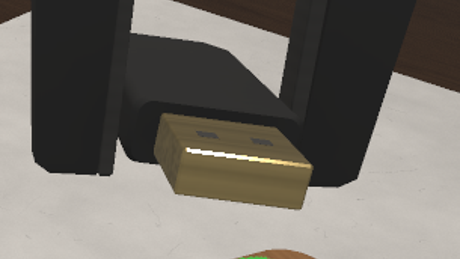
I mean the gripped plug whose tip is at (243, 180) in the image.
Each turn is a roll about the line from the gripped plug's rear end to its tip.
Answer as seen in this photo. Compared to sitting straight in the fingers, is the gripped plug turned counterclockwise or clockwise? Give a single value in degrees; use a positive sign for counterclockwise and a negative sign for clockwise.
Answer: -4
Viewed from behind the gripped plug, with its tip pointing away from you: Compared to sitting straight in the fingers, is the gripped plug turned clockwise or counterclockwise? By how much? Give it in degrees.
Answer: 4° counterclockwise
